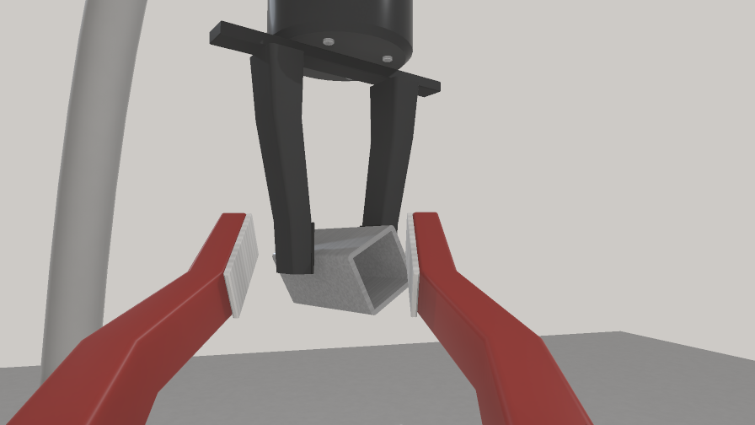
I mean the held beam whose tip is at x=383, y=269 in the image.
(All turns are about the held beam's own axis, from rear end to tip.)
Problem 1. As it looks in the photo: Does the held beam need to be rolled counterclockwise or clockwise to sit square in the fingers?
clockwise
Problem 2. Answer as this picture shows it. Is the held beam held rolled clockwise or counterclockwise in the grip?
counterclockwise
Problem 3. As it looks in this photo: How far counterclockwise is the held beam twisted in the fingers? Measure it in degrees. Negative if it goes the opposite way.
28
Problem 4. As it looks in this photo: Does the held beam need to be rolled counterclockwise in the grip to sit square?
no
